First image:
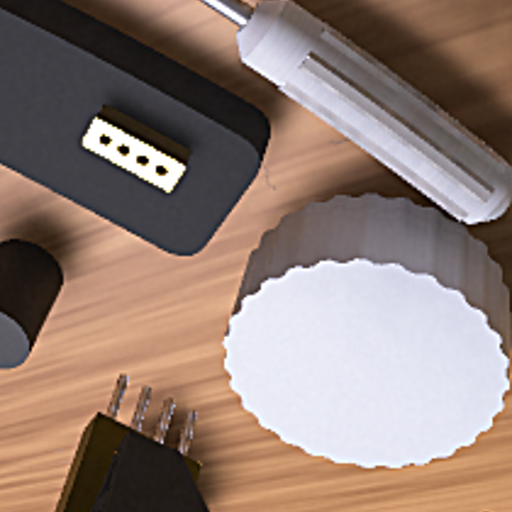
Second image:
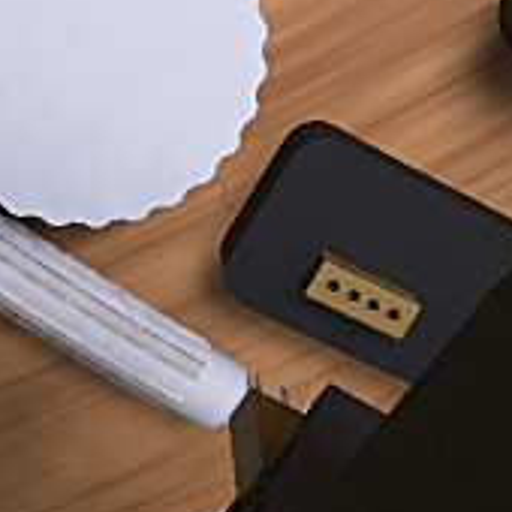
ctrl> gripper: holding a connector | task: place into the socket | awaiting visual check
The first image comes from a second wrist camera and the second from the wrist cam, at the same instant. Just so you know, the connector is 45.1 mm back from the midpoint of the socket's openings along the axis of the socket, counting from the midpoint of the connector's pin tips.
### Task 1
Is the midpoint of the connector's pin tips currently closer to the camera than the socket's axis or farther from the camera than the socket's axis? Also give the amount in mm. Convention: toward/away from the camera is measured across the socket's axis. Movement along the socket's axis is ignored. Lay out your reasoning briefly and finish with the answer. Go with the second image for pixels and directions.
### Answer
The second image: tip at (293, 398), socket at (363, 301)
The first image: tip at (158, 395), socket at (133, 155)
Let g be the gap along the axis, d the offset away from the second image's camera, and s the offset to the right in the second image
s ≈ -12.5 mm
In the second image it looks 7.4 mm out along the axis: 0.42 g + 0.9 d + 0.07 s = 7.4
In the first image it looks 26.8 mm out along the axis: 0.6 g - 0.57 d + 0.56 s = 26.8
Solving: g = 45.1 mm, d = -11.8 mm
Final answer: 11.8 mm closer

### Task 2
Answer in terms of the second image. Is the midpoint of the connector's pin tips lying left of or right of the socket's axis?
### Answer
left
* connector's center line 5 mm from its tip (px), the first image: (149, 423)
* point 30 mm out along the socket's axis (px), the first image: (76, 268)
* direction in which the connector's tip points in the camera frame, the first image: [0.23, -0.79, 0.57]
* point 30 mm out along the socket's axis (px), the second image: (404, 389)
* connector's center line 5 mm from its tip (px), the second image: (298, 418)
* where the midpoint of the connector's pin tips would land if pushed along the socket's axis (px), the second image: (257, 258)
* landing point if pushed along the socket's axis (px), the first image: (227, 200)

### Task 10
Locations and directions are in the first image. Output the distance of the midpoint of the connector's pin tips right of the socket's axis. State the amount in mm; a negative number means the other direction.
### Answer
17.2

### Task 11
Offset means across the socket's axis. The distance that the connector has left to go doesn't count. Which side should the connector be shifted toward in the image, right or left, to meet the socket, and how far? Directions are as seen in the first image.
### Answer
Left, 17.2 mm
